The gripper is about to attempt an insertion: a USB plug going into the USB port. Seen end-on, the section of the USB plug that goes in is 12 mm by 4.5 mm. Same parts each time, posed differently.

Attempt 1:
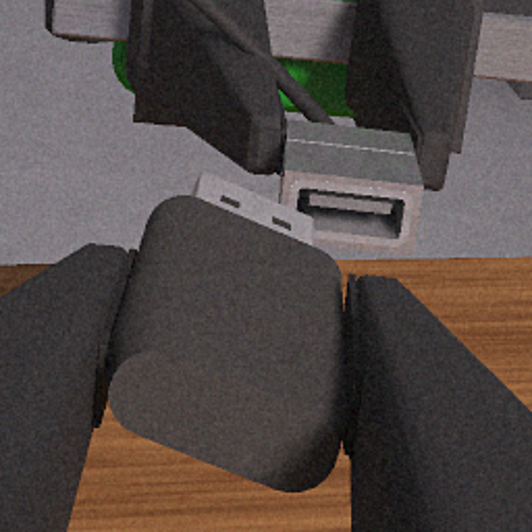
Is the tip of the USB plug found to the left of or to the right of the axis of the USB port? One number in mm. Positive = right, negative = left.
-10.8
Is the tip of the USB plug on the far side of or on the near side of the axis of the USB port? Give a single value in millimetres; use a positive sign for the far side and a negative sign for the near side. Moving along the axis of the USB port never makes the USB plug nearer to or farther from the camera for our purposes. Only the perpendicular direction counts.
-8.3
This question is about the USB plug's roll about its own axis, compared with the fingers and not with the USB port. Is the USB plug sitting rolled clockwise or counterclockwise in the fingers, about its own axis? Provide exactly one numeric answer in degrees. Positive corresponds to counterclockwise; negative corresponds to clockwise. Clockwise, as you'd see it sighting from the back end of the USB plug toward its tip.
-17
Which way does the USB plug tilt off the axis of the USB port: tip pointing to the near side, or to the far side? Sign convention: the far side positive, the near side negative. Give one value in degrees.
-1
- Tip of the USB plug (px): (248, 213)
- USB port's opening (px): (349, 213)

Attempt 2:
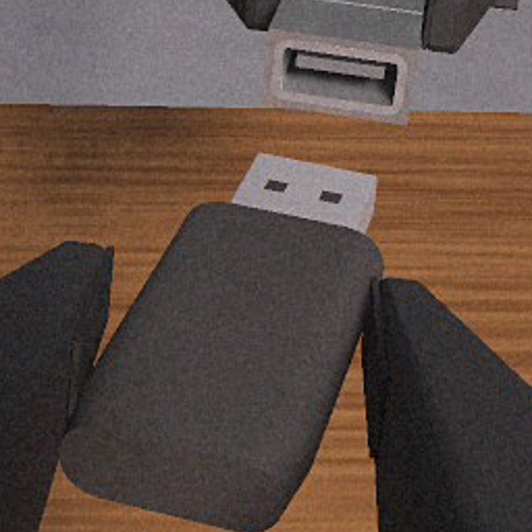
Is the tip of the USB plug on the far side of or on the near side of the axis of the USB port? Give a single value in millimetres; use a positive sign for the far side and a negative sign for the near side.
4.2
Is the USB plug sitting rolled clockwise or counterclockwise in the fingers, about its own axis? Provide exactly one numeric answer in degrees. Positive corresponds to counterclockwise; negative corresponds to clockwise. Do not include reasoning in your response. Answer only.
2
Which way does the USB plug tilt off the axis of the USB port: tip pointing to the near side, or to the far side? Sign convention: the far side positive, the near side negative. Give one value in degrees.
-8
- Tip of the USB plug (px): (315, 182)
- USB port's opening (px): (338, 77)

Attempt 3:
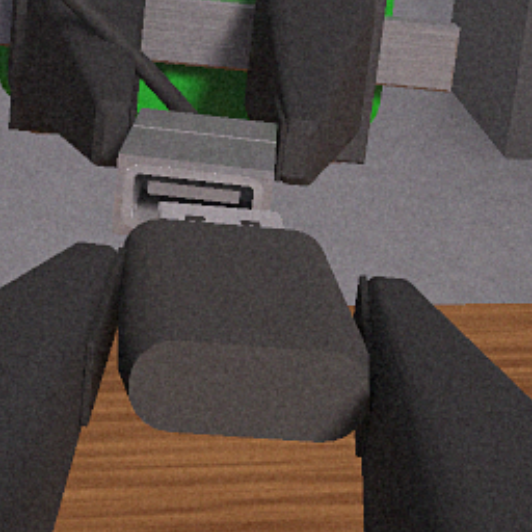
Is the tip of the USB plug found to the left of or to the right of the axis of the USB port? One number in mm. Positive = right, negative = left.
3.0
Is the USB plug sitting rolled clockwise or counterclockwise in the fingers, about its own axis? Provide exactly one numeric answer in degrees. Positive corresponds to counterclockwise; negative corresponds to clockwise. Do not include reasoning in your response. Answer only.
0
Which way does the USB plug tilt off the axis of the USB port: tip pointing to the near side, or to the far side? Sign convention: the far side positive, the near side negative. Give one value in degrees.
3
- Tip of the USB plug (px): (217, 228)
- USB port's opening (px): (192, 202)

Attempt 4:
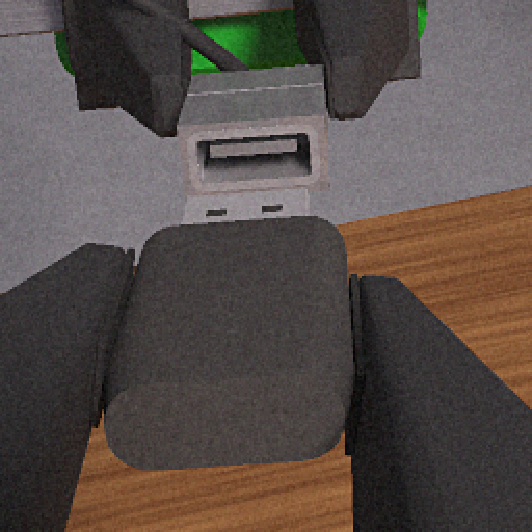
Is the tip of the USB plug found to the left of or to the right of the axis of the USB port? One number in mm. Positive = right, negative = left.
0.2
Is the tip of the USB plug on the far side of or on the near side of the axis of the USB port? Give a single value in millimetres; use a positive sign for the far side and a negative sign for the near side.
0.1
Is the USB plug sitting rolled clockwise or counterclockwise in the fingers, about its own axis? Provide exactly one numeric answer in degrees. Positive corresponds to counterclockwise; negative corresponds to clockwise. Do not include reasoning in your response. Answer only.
12
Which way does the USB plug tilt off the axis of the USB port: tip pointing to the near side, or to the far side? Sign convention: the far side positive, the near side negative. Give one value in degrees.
0
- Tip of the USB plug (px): (248, 213)
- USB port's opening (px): (253, 158)

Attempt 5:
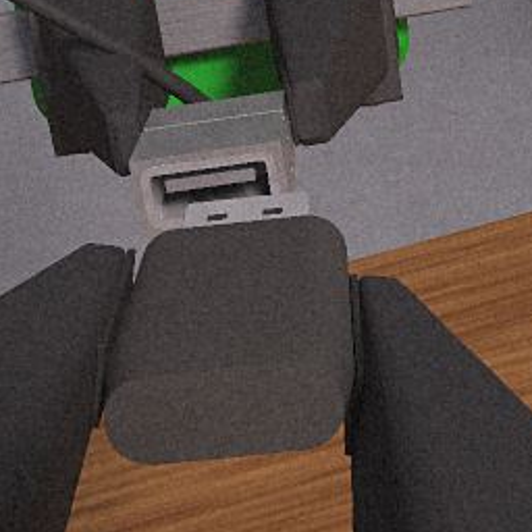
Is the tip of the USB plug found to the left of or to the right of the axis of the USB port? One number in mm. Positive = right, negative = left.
4.5
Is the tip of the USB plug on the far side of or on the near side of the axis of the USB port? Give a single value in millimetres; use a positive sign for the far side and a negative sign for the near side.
-1.3
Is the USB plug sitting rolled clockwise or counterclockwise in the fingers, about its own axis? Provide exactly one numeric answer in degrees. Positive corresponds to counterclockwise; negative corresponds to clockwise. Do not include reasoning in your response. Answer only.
14
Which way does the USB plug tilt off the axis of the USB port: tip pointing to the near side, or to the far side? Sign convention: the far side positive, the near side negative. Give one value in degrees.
0
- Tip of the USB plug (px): (250, 218)
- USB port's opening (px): (211, 190)

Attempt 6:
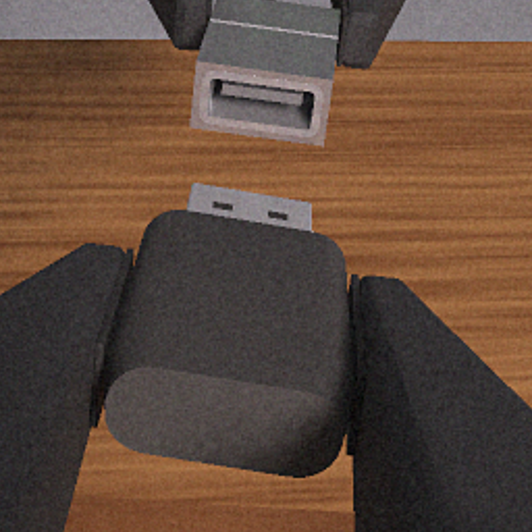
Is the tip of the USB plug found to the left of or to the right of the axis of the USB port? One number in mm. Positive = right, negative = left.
1.0
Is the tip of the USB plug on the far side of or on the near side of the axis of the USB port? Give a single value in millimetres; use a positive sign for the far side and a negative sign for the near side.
-2.6
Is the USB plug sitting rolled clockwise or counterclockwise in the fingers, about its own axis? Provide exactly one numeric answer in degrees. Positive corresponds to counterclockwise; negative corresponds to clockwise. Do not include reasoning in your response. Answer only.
-3
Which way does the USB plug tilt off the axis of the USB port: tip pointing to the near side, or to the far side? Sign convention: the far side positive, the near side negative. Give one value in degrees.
10
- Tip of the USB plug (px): (248, 213)
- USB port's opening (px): (260, 104)

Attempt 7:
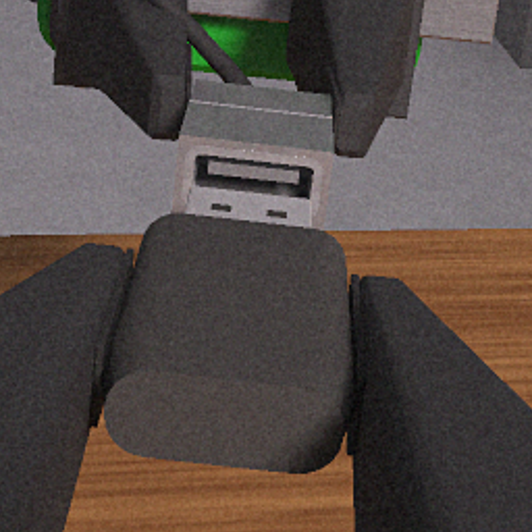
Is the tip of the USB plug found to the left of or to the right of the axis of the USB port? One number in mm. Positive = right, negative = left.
0.0
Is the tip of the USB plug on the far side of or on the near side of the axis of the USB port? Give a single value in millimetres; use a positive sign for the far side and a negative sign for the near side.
0.0
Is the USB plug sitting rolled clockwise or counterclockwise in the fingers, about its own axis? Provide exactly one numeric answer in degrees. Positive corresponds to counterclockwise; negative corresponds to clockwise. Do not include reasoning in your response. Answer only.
0
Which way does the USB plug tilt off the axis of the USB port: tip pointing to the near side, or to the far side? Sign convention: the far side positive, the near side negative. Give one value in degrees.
0
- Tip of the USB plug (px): (248, 213)
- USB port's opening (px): (252, 182)

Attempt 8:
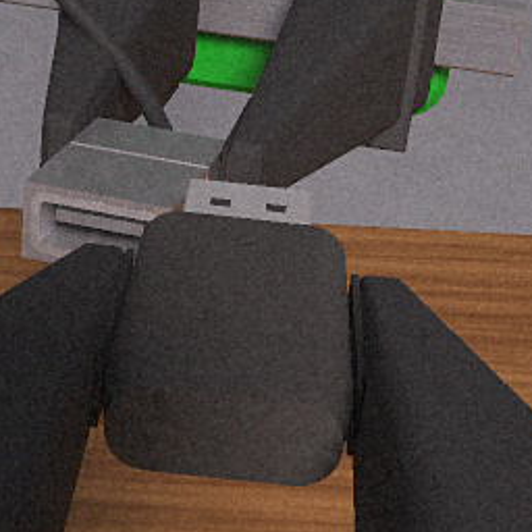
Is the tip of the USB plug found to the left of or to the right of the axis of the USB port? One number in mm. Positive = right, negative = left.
17.2
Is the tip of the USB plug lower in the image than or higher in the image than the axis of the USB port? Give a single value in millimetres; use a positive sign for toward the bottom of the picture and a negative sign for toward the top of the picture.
-5.7
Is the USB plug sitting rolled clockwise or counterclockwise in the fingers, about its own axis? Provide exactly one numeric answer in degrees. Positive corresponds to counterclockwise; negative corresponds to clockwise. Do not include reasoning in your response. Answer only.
0
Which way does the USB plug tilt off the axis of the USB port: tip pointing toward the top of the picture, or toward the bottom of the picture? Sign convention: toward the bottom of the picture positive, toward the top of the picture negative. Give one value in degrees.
-1
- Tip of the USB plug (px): (248, 205)
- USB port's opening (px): (96, 233)
